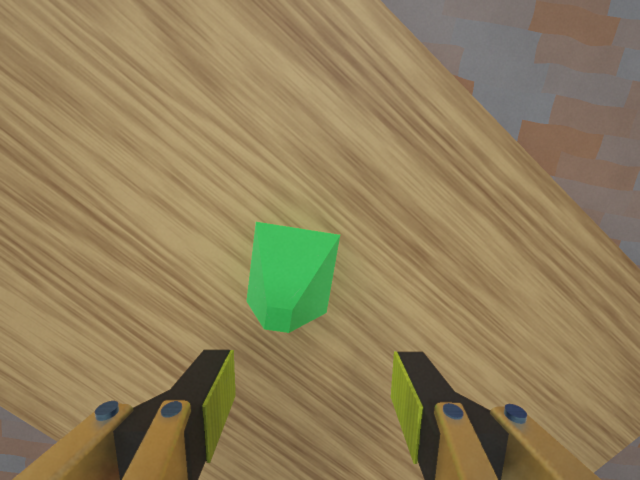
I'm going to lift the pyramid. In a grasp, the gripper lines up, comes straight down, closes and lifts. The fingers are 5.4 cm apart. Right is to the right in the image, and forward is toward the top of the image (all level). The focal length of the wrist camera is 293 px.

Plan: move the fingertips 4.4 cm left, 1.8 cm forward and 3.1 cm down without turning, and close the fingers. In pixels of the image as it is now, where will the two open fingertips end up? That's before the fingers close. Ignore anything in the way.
(151, 290) and (276, 292)

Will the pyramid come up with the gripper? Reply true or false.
false
